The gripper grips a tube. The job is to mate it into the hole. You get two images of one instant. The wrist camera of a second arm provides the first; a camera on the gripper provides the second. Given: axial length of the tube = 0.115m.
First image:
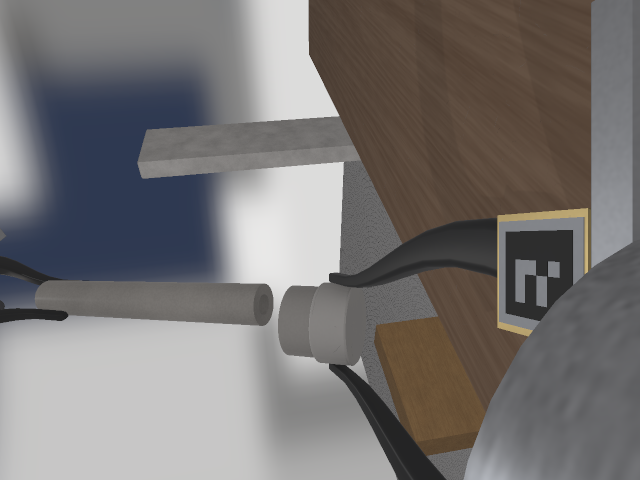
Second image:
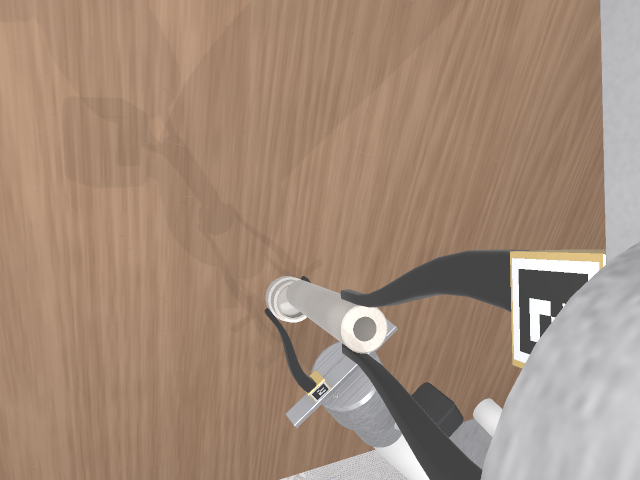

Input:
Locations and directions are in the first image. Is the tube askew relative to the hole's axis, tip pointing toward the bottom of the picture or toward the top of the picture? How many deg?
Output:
up, 1°
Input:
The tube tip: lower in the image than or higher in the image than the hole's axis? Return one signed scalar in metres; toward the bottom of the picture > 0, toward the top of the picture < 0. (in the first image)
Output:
-0.0050
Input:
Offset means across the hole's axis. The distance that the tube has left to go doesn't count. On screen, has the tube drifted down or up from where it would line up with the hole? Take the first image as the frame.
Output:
Up
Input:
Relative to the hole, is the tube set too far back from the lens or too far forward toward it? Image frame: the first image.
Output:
Too far back from the lens, 3.6 mm.
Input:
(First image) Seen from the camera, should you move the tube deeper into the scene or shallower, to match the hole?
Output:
Shallower
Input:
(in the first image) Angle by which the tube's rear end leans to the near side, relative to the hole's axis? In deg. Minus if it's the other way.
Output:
-2
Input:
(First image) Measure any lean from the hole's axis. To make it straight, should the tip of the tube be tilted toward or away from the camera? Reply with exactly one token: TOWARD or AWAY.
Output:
AWAY
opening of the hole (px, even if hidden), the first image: (292, 320)
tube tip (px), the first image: (263, 304)
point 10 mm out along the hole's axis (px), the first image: (267, 318)
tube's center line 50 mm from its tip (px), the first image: (159, 300)
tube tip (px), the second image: (300, 294)
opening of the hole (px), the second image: (294, 301)
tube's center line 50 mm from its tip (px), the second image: (319, 304)
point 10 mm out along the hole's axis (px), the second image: (297, 303)
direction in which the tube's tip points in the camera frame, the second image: [-0.23, 0.02, 0.97]
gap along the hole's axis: 0.0138 m
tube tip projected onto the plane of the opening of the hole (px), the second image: (295, 291)
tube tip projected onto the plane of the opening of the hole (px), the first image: (297, 306)
